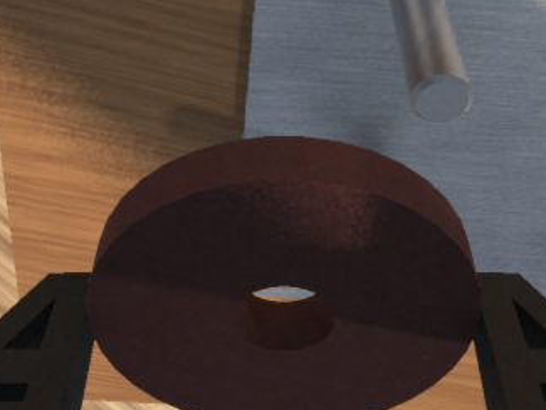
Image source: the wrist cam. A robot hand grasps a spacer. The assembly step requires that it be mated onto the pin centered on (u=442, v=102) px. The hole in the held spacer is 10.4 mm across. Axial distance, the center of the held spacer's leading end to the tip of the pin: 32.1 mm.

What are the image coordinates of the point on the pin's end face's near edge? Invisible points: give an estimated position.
[440, 82]

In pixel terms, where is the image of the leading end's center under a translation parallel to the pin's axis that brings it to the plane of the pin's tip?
[284, 77]

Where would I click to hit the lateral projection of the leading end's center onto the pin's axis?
[491, 298]

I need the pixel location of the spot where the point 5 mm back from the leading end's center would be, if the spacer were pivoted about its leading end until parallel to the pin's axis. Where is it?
[283, 313]

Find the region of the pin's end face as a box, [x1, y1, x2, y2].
[416, 82, 468, 122]

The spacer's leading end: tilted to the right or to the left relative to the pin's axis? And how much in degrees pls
0 degrees

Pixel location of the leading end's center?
[283, 271]

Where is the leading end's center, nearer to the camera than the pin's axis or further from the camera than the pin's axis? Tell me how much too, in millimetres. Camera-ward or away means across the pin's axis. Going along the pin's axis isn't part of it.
nearer, 7.9 mm

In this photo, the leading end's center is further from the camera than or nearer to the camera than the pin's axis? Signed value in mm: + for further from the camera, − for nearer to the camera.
-7.9

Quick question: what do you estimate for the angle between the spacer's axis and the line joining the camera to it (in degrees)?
52 degrees

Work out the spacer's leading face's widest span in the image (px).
370 px

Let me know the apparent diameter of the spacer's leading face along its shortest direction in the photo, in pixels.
244 px

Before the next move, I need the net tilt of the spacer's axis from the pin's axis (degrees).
0 degrees
